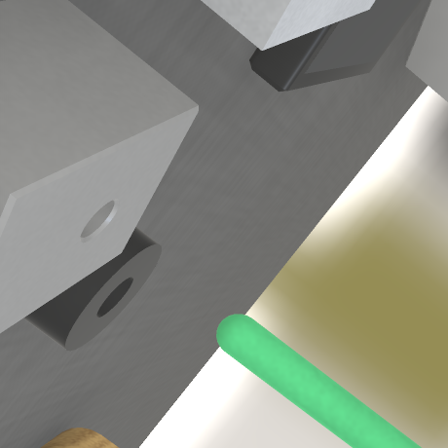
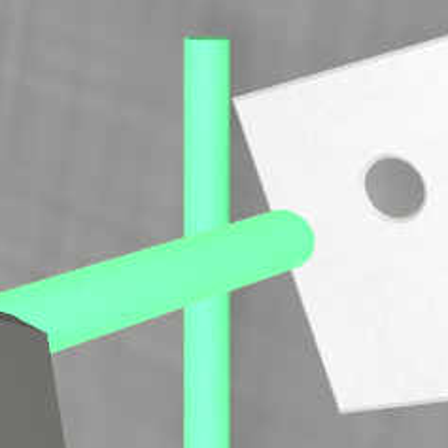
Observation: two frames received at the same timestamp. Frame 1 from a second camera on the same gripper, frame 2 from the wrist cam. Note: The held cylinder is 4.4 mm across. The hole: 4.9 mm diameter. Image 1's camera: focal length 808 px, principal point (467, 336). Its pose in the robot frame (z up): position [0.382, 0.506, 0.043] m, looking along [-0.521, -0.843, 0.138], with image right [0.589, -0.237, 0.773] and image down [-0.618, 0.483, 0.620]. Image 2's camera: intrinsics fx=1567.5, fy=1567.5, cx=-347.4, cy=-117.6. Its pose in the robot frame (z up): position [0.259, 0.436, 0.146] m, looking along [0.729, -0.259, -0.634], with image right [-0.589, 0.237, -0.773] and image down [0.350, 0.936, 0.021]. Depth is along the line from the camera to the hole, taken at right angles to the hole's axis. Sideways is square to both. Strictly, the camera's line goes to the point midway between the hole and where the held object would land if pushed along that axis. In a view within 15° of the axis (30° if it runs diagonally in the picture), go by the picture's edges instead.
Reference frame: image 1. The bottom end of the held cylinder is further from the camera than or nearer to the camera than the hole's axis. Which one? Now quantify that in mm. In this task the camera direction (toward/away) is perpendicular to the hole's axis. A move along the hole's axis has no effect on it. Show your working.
Image 1: tip at (221, 322), hole at (100, 221)
Image 2: tip at (297, 234), hole at (392, 188)
Let g be the gap along the axis, d the offset away from image 1's camera, and s the offset downward in image 1
s ≈ 0.7 mm
In image 1 it looks 14.8 mm out along the axis: 0.96 g + 0.27 d = 14.8
In image 2 it looks 7.5 mm out along the axis: 0.46 g - 0.63 d - 0.62 s = 7.5
Solving: g = 15.7 mm, d = -1.1 mm
=> nearer, 1.1 mm
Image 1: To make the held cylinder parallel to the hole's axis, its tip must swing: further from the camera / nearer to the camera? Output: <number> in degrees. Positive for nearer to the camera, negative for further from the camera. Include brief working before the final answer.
If it were straight, the held cylinder would be seen about 84° from end-on
It's seen about 84° from end-on
Its tail end leans 84 - 84 = 0°
=> 0
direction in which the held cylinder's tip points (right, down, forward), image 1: [-0.78, -0.62, -0.13]
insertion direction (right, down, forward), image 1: [-0.77, -0.62, -0.14]
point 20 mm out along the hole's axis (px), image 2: (264, 227)
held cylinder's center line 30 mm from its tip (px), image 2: (53, 314)
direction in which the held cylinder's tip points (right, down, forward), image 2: [0.78, -0.03, 0.63]
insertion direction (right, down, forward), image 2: [0.77, -0.02, 0.63]
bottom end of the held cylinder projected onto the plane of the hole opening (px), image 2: (395, 203)
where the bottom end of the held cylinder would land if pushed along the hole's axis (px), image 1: (93, 224)
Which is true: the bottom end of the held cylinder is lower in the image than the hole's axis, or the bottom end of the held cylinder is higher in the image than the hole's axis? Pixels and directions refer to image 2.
lower
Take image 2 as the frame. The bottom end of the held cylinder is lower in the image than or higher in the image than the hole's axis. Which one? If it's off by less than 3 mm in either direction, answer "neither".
neither
